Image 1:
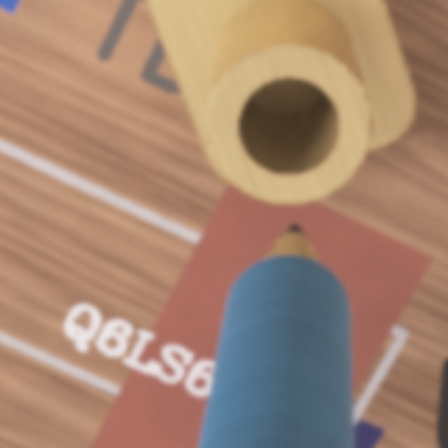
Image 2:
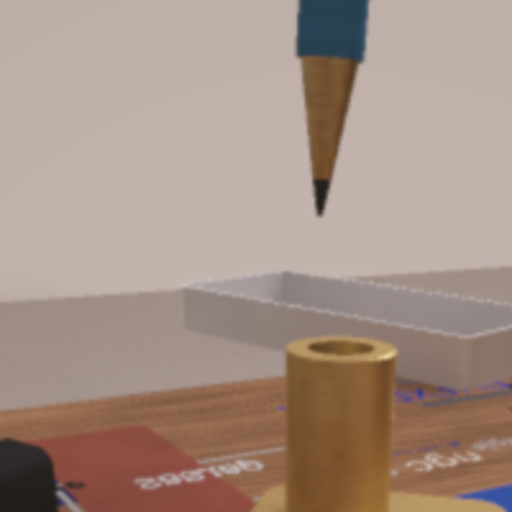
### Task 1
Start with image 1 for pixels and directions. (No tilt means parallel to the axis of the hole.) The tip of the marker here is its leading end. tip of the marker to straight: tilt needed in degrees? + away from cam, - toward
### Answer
-2°
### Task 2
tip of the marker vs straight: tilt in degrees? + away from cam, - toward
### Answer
+2°
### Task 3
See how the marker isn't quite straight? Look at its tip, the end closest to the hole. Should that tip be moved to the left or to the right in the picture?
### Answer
Left
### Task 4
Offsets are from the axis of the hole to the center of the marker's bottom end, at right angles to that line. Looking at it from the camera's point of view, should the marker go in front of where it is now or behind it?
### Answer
front
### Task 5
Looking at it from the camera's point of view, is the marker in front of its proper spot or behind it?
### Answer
behind
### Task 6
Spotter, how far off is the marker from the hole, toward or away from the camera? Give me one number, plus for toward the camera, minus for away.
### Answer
-7.3 mm
